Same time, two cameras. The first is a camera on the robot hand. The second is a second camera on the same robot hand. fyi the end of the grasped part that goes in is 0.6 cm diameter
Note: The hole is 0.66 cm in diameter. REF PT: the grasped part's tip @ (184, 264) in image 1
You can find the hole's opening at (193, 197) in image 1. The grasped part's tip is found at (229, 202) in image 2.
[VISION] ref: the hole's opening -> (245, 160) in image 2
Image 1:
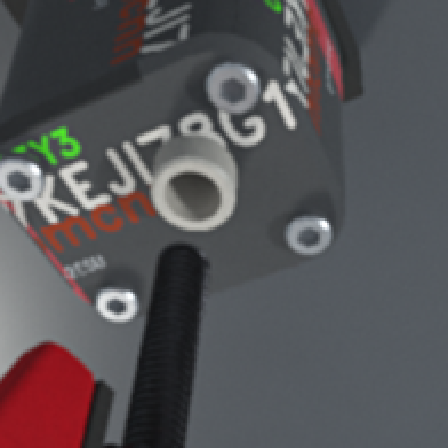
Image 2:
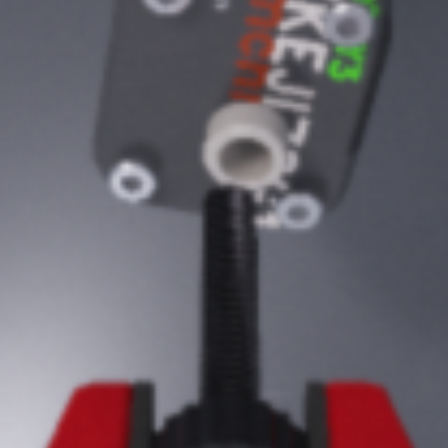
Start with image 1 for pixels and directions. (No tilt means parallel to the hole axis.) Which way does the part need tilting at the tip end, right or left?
Left
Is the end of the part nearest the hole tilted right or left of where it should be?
right
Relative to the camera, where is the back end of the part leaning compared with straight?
Toward the camera
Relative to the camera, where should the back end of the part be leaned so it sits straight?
Away from the camera
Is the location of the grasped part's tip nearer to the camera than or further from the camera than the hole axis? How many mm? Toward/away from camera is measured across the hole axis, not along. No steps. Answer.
1.9 mm further
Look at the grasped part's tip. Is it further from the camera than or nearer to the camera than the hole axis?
further
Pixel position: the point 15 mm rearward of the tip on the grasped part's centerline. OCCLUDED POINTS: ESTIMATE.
(168, 356)
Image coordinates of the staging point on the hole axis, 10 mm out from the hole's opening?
(187, 255)
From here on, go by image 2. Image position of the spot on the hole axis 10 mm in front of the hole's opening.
(240, 218)
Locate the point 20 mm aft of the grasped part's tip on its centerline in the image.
(229, 338)
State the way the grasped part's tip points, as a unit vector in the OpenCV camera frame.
[0.00, -0.59, 0.81]
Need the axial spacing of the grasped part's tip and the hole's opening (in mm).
9.1
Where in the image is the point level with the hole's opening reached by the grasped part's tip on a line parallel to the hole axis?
(235, 149)
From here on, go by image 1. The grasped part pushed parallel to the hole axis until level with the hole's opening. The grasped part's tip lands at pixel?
(189, 210)
